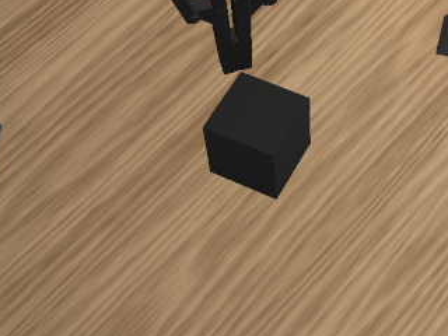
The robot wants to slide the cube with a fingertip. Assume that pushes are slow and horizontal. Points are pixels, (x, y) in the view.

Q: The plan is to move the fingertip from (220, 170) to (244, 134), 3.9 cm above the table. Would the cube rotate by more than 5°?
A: No.
